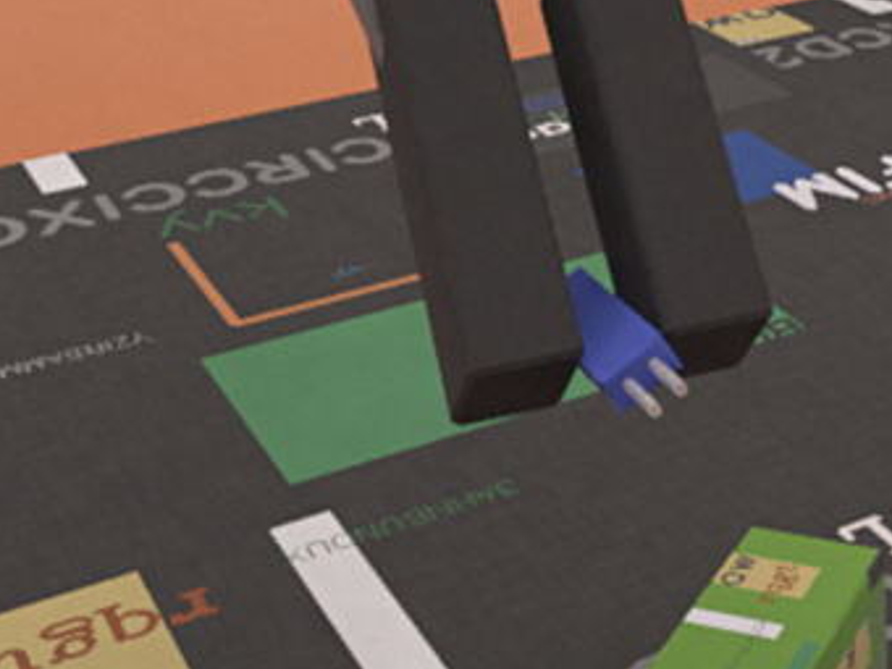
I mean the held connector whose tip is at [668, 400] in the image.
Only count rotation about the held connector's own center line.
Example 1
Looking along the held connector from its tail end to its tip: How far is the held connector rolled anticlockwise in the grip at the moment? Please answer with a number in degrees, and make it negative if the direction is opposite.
-28

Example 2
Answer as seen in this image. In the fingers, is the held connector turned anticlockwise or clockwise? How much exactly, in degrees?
28° anticlockwise

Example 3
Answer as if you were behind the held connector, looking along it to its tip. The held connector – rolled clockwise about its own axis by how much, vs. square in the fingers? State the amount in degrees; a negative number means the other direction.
28
